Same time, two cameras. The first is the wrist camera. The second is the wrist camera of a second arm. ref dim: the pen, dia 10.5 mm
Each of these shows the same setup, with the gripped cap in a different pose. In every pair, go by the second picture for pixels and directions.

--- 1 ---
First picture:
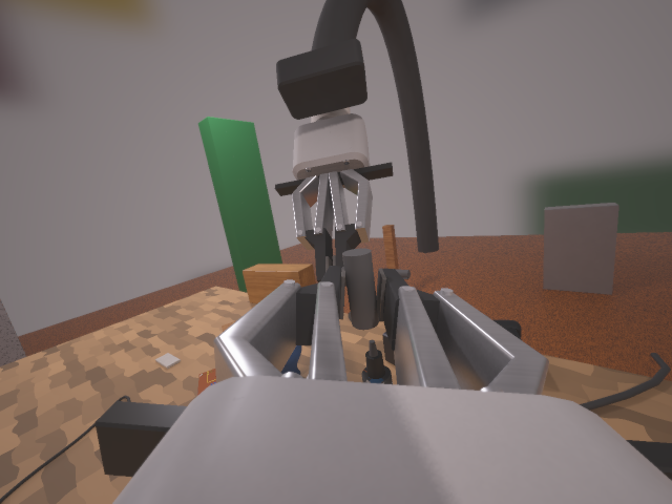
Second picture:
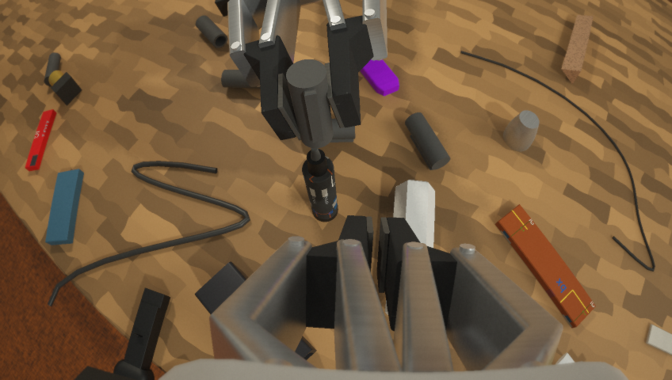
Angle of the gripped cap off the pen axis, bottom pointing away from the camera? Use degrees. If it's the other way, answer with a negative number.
-2
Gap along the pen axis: 11.7 mm

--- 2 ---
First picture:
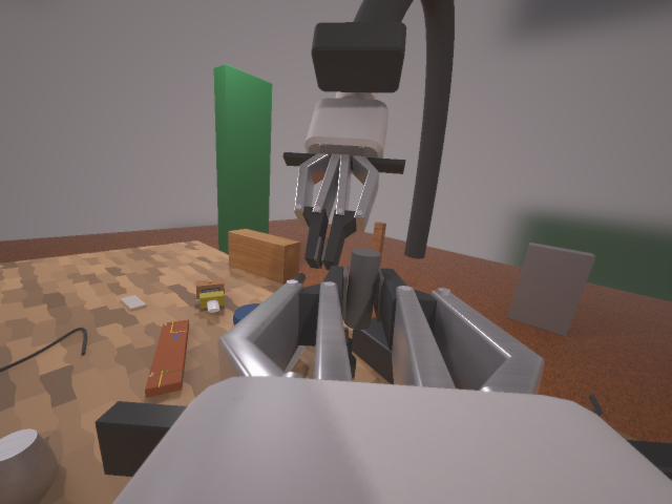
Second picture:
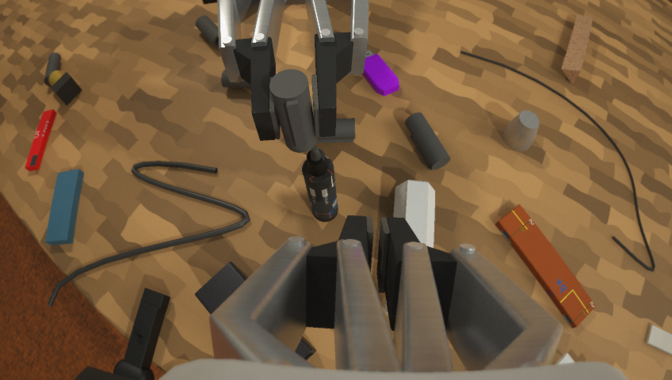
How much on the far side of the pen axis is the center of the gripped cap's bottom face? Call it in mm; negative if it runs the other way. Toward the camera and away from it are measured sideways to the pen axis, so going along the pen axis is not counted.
2.8
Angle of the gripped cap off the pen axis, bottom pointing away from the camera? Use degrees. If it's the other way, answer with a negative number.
0
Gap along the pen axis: 5.6 mm

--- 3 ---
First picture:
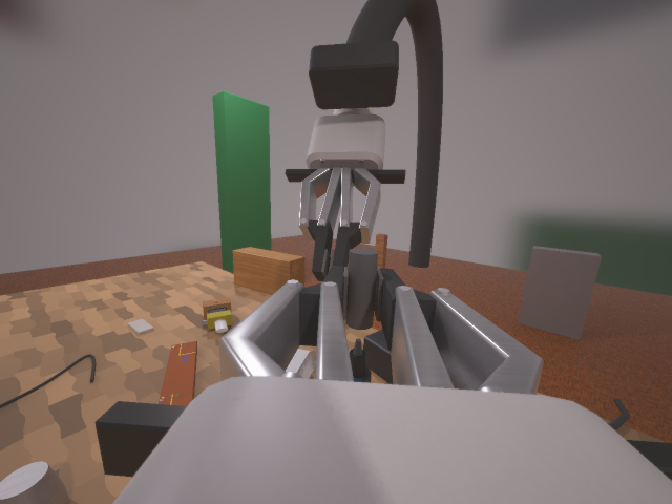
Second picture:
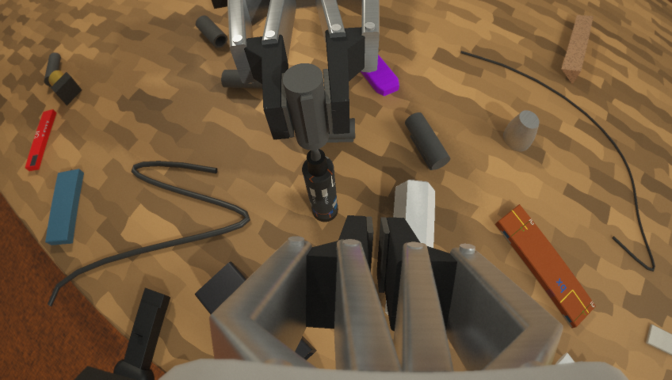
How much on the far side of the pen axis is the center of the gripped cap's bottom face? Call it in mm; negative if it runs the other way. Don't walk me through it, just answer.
0.0
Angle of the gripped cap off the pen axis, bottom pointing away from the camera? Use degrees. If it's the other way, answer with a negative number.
0
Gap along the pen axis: 10.3 mm
